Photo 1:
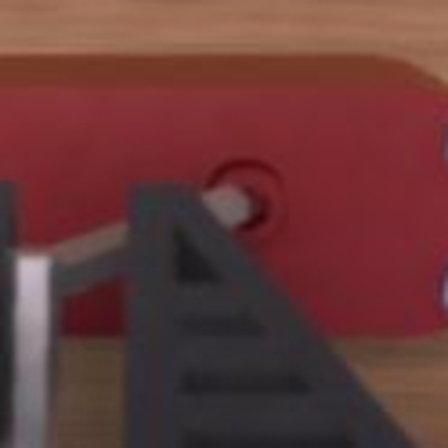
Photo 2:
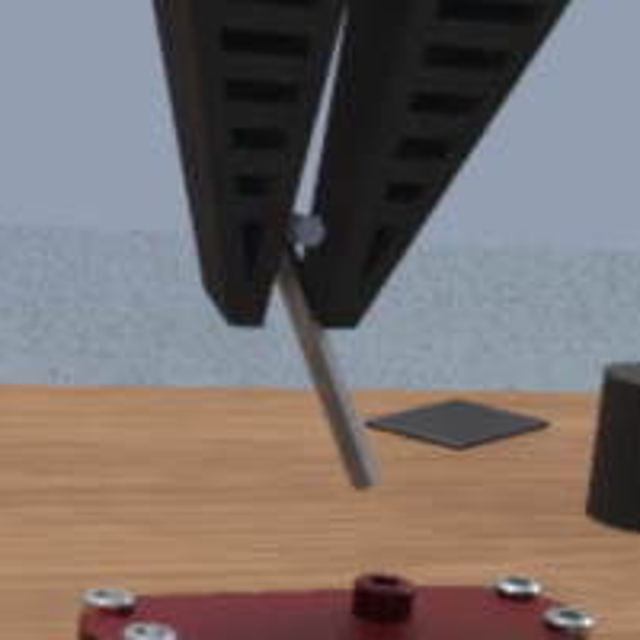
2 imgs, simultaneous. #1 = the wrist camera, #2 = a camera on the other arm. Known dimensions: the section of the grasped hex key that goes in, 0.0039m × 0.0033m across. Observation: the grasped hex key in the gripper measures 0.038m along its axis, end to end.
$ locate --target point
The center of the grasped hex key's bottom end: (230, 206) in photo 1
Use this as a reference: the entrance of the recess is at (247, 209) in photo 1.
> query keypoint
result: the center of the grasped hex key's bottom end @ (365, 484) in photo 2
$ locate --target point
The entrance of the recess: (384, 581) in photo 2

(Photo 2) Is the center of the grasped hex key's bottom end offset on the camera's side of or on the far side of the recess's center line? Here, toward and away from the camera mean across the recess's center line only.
Far side
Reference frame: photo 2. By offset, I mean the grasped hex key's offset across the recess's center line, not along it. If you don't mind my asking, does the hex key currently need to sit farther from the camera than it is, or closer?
closer
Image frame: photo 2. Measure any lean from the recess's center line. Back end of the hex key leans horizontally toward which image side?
Left
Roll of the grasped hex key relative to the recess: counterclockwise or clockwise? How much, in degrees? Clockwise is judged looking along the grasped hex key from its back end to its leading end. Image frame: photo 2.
0 degrees
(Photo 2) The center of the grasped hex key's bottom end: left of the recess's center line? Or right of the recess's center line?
Left
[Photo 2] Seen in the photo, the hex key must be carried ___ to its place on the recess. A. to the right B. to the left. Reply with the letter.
A
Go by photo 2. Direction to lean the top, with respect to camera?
Away from the camera.
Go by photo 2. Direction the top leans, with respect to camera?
Toward the camera.
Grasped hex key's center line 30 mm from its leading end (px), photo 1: (74, 265)
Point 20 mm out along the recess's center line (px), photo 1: (265, 268)
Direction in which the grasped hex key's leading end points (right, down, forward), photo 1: [0.43, -0.02, 0.90]
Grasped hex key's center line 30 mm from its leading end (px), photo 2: (287, 267)
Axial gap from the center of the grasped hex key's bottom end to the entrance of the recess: 12.0 mm
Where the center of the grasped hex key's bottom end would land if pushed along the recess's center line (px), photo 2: (356, 574)
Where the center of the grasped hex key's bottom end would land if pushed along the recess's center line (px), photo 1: (222, 175)
